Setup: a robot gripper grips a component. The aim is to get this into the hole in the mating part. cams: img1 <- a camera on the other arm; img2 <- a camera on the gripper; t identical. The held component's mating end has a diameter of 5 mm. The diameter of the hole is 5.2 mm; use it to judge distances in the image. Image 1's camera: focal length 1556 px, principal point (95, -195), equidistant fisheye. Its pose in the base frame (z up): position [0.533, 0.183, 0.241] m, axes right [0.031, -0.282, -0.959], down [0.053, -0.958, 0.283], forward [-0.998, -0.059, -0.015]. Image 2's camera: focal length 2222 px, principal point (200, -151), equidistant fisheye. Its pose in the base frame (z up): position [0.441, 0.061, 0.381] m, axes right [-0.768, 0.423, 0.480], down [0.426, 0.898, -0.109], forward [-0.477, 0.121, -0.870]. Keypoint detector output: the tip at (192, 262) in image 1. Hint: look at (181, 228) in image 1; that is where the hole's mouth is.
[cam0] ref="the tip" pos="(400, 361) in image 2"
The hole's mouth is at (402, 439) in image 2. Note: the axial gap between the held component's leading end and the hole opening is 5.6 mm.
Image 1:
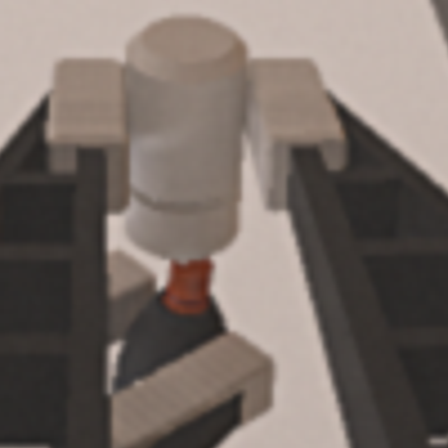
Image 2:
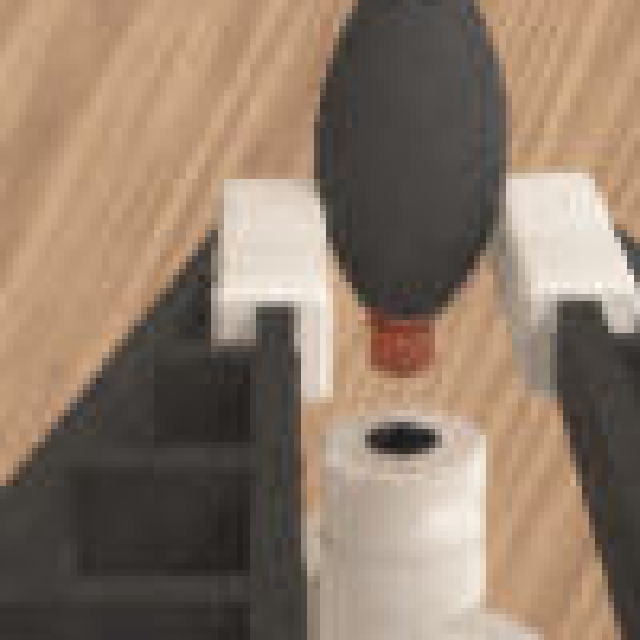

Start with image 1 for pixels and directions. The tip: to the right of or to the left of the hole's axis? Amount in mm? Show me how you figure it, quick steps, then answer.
Tip at (192, 262), hole at (181, 228)
Gap along the axis ≈ 5.6 mm
Pushed straight in, it lands at (194, 222)
Its miss has a component of 12.7 px to the right
Scale that way ≈ 9.19 px/mm
Offset = 12.7 / 9.19 = 1.4 mm
Answer: Right, 1.4 mm

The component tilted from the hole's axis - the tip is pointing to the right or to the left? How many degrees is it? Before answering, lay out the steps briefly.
Tip at (192, 262)
10 mm back along its center line: (180, 331)
If it were straight, that would be at (189, 329)
The difference has a component of 8.6 px to the left
At about 8.74 px/mm, that's 8.6 / 8.74 = 1.0 mm
Its tail end leans asin(1.0 / 10) = 6° that way, so its tip points to the right
Answer: Right, 6°

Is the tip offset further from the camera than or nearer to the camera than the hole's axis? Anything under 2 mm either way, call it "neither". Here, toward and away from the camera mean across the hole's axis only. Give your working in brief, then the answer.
Image 1: tip at (192, 262), hole at (181, 228)
Image 2: tip at (400, 361), hole at (402, 439)
Let g be the gap along the axis, d the offset away from image 1's camera, and s the offset to the right in image 1
s ≈ 1.4 mm
In image 1 it looks 3.8 mm out along the axis: 0.8 g - 0.6 d = 3.8
In image 2 it looks 5.9 mm out along the axis: 0.9 g + 0.32 d + 0.3 s = 5.9
Solving: g = 5.7 mm, d = 1.2 mm
Answer: neither
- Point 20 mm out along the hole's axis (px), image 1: (176, 364)
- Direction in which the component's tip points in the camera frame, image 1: [0.10, -0.94, -0.32]
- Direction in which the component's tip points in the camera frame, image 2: [-0.01, 0.96, 0.29]
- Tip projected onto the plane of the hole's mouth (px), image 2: (400, 429)
